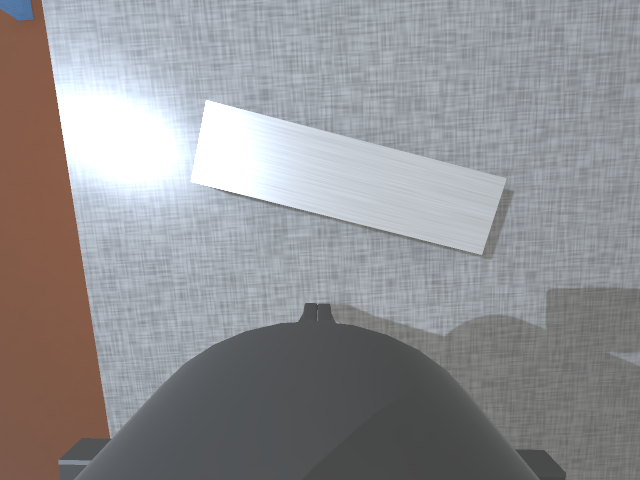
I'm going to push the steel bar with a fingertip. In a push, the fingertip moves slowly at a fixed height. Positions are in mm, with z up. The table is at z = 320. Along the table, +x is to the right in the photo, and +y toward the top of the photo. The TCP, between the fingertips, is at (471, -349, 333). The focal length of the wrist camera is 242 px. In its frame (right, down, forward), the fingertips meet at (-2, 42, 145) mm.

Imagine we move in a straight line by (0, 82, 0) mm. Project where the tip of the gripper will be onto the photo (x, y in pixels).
(317, 170)

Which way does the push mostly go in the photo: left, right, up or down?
up

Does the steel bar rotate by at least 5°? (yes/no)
yes
